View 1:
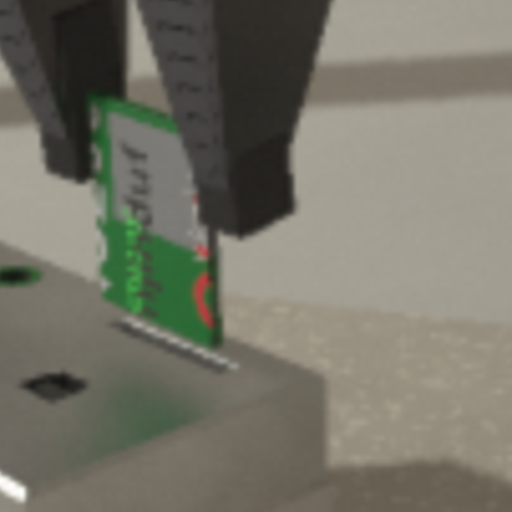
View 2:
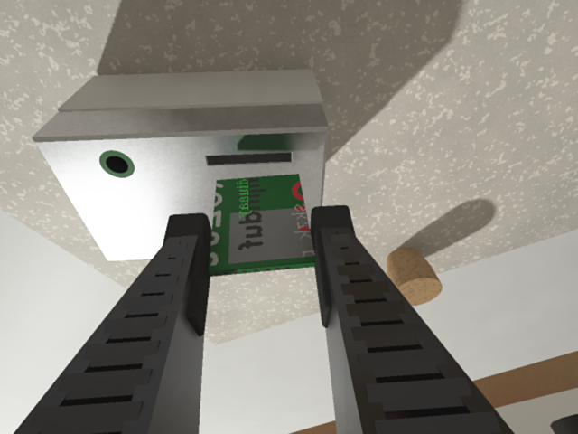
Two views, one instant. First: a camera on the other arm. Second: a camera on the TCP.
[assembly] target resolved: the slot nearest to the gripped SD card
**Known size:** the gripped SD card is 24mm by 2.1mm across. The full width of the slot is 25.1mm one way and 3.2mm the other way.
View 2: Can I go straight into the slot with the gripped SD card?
No. Tilt the gripped SD card's tail end 3° left and 3° toward the camera, pivoting on its leading end. Shift the gripped SD card 2.8 mm left and 3.3 mm toward the camera. Then guide it straight in.
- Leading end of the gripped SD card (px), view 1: x=160, y=322
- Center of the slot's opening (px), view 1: x=169, y=344
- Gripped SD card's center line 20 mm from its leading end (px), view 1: x=153, y=192
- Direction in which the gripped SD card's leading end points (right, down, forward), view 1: [0.05, 0.96, 0.27]
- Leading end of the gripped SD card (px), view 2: x=258, y=179
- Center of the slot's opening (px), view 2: x=249, y=159
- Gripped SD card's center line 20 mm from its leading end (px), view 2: x=260, y=229
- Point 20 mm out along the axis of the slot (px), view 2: x=247, y=202
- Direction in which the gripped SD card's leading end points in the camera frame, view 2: [-0.10, -0.72, 0.69]
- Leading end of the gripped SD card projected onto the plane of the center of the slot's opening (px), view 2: x=258, y=168
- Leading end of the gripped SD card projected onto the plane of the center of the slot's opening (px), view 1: x=161, y=356
